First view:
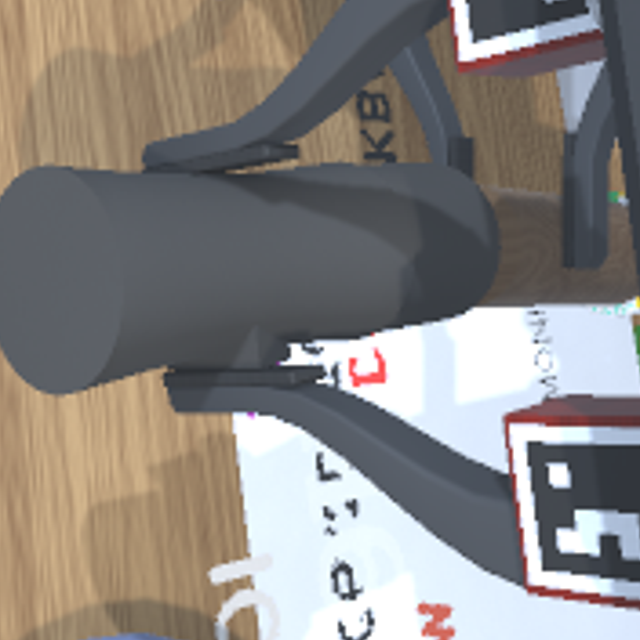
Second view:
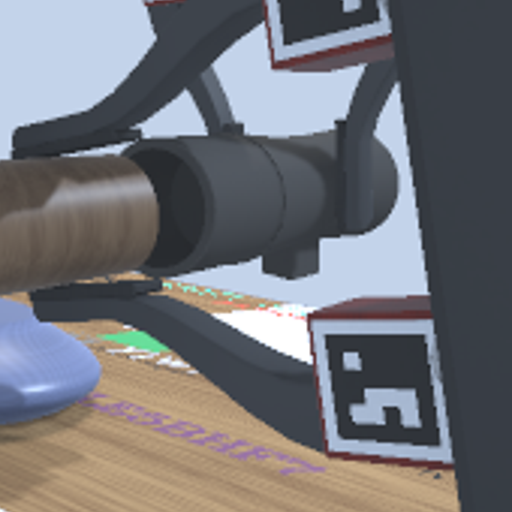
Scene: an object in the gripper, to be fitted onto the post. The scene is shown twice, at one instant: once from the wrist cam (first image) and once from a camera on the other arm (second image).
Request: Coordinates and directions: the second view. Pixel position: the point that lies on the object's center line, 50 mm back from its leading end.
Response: [291, 189]
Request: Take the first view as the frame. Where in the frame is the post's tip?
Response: [465, 245]
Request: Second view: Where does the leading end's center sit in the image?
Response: [154, 208]
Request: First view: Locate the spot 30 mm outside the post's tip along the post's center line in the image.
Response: [352, 238]
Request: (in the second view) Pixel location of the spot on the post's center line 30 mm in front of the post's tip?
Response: [222, 201]
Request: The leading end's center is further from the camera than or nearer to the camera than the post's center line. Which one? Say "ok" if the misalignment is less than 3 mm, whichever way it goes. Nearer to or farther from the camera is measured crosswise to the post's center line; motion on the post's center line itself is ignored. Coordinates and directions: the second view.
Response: ok
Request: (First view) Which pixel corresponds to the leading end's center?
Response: [430, 241]
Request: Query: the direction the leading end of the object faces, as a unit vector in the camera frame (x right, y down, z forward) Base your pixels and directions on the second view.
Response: [-0.67, 0.06, -0.74]
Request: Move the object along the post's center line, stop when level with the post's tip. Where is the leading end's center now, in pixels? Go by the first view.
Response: [466, 243]
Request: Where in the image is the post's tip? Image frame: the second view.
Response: [113, 214]
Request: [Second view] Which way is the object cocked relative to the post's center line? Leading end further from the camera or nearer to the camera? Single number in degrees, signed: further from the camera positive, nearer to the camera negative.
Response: -5
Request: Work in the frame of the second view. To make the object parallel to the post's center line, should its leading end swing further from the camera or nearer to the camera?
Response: Further
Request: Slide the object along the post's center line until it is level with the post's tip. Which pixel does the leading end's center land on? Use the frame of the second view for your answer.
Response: [114, 213]
